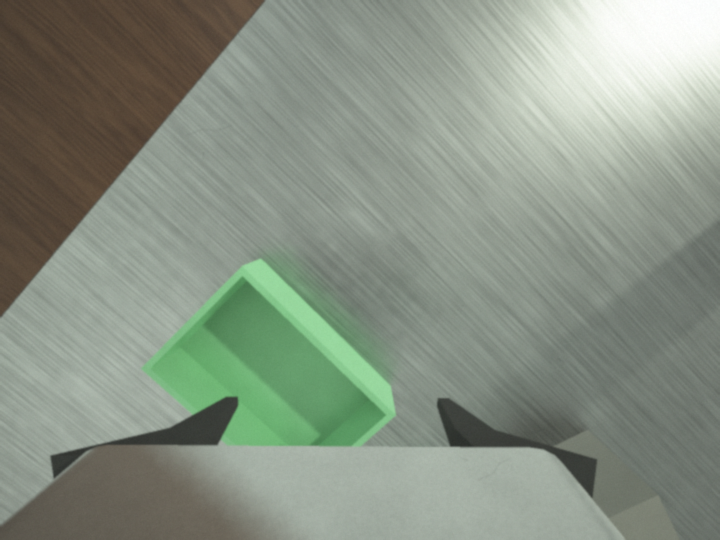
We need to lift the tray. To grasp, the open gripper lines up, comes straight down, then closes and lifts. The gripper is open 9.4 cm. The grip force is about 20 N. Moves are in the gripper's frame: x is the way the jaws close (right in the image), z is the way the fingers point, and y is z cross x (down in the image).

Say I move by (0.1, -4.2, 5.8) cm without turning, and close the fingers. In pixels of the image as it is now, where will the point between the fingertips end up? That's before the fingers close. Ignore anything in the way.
(346, 288)

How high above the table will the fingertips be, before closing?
1.8 cm

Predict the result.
A finger hits the tray on the way in.

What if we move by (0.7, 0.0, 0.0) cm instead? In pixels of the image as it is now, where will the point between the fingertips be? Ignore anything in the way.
(351, 401)

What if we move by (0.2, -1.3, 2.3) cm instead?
(343, 355)

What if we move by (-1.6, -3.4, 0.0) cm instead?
(303, 331)

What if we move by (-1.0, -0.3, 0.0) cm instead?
(316, 395)

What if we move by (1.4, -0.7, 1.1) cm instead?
(367, 375)

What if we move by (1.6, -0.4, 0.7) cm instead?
(371, 386)
